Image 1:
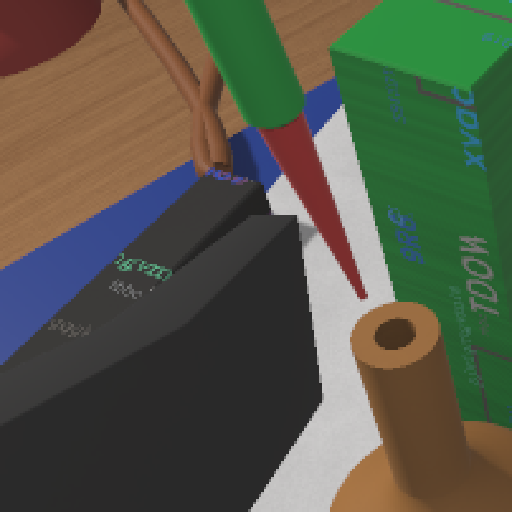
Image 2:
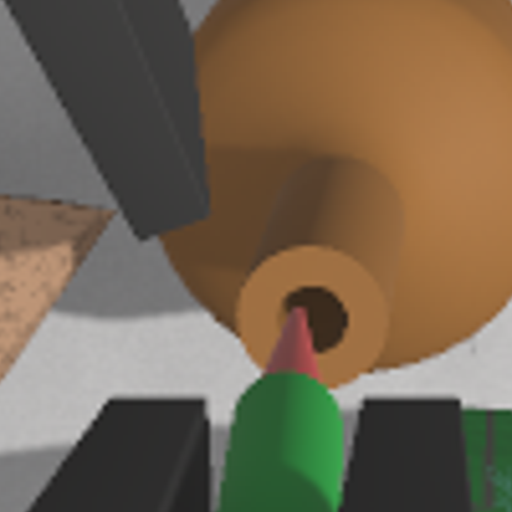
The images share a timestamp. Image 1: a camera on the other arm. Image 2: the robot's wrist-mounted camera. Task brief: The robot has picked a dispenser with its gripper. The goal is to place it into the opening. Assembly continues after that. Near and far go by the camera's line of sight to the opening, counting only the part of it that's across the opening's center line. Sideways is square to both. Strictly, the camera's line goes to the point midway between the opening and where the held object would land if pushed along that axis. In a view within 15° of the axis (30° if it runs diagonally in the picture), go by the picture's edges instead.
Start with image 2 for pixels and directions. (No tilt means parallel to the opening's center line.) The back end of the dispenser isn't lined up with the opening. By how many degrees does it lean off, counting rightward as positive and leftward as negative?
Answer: +2°
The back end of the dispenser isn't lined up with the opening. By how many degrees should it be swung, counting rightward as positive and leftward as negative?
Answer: -2°
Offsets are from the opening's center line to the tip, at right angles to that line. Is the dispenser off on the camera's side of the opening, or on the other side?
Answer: the camera's side
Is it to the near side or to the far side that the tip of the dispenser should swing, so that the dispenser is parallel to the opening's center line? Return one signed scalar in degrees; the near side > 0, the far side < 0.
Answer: 5
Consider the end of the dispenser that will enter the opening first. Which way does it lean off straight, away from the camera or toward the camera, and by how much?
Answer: Away from the camera, 5°
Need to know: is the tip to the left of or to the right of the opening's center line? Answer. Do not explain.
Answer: Left
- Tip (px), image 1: (363, 296)
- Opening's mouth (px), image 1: (395, 333)
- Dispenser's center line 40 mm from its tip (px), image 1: (249, 54)
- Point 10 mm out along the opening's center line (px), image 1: (381, 285)
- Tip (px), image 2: (297, 314)
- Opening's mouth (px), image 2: (312, 319)
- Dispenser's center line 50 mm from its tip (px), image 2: (280, 502)
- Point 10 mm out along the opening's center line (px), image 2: (302, 356)
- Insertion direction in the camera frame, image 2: [0.00, -0.37, 0.93]
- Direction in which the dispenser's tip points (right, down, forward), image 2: [-0.07, -0.29, 0.95]
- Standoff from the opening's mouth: 12.0 mm
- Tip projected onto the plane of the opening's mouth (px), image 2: (309, 271)
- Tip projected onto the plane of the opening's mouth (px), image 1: (380, 355)
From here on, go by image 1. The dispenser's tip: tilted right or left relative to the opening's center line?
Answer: Right
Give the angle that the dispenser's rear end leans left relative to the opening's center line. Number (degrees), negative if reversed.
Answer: 6
